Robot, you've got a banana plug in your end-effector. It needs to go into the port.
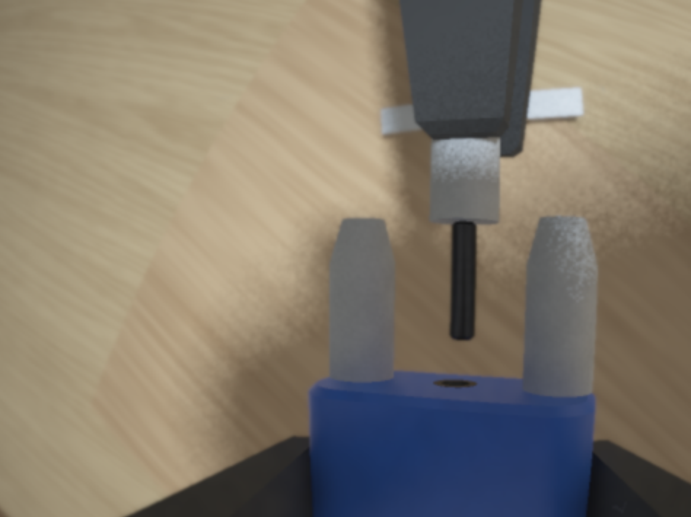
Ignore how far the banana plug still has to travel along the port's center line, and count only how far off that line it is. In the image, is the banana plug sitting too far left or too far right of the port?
Right
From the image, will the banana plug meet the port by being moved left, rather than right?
Yes
